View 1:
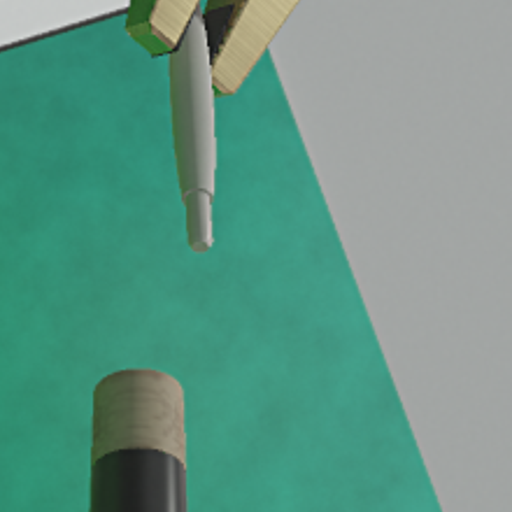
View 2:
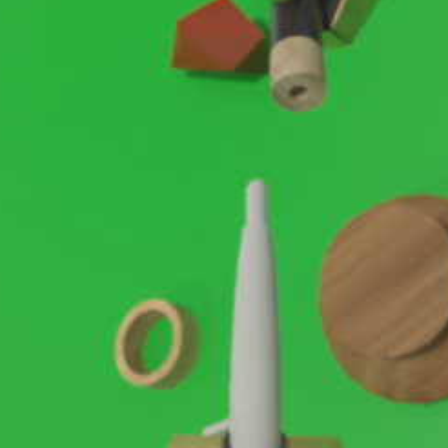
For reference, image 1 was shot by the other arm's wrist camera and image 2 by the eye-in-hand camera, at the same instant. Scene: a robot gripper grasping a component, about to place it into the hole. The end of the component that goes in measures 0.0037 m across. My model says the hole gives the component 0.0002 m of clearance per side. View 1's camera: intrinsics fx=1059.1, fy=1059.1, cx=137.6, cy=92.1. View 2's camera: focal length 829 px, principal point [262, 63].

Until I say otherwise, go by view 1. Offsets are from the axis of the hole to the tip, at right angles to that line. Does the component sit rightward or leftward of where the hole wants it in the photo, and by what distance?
Rightward, 9 mm
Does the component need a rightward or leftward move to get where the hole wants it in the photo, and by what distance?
Leftward, 9 mm
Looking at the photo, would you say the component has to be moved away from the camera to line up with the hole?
No
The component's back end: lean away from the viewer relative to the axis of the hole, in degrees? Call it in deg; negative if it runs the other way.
0
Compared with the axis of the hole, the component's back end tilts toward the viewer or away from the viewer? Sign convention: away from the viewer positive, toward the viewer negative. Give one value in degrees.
0
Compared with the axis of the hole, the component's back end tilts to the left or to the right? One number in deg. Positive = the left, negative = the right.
0
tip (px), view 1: [200, 247]
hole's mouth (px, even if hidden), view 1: [138, 394]
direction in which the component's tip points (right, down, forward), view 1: [0.00, 0.65, -0.76]
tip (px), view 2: [257, 184]
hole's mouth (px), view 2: [299, 93]
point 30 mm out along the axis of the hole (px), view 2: [303, 218]
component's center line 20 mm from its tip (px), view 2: [256, 287]
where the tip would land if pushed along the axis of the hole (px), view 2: [258, 75]
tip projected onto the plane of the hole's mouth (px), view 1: [209, 406]
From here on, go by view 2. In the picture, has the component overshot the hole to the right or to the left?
It has overshot to the left.
